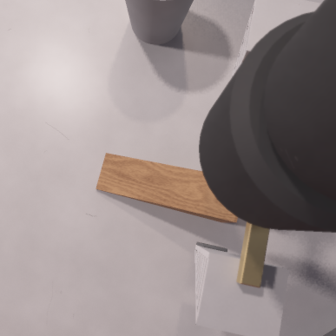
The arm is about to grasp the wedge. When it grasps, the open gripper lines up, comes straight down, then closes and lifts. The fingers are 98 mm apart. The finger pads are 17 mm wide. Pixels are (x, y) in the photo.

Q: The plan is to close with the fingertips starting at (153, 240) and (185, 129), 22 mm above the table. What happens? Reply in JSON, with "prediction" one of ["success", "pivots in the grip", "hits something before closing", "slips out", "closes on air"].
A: {"prediction": "success"}
